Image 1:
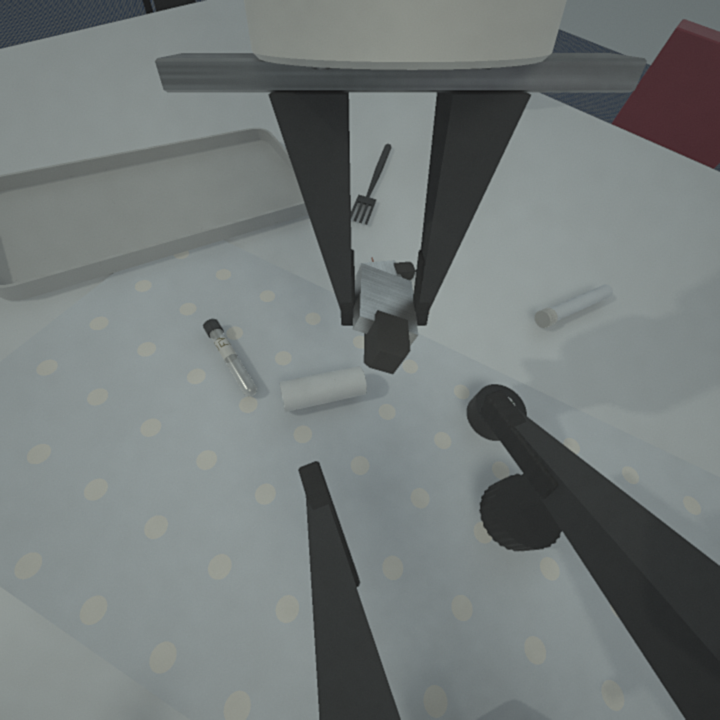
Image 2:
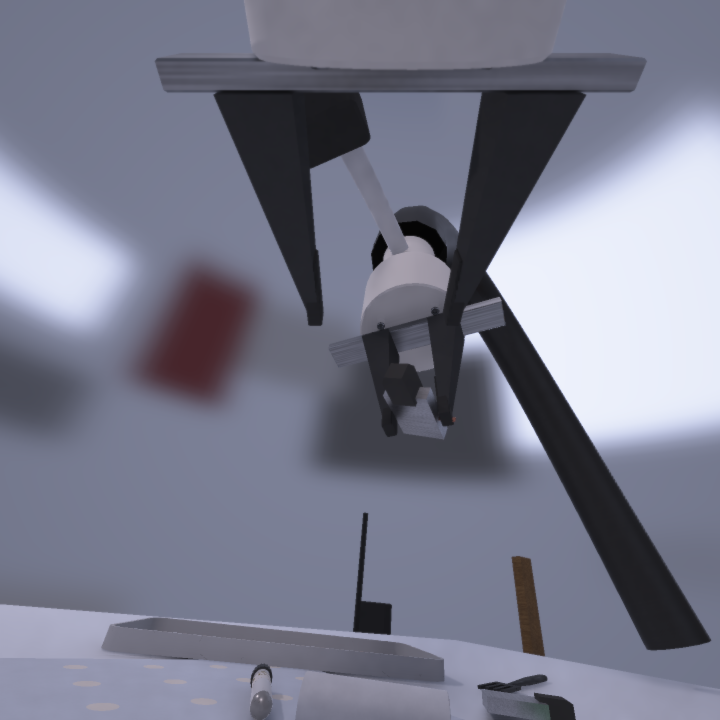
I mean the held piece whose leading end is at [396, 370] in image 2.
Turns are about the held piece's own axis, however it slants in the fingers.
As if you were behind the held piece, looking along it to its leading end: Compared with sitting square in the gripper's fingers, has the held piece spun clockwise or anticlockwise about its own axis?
anticlockwise
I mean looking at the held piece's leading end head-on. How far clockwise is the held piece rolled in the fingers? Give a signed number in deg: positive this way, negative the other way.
22
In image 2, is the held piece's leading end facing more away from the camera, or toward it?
toward
